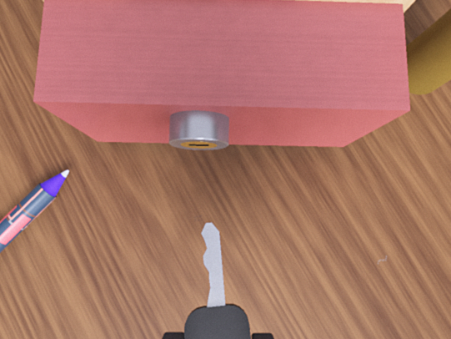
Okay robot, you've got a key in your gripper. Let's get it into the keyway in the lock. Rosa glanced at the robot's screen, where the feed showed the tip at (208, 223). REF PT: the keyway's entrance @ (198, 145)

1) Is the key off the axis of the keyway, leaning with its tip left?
yes
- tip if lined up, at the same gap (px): (196, 222)
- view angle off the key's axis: 86.9°
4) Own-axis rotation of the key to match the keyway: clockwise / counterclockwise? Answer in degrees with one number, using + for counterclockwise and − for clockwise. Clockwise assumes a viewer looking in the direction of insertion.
-0.6
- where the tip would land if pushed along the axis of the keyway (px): (210, 145)
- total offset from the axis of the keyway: 3.9 mm
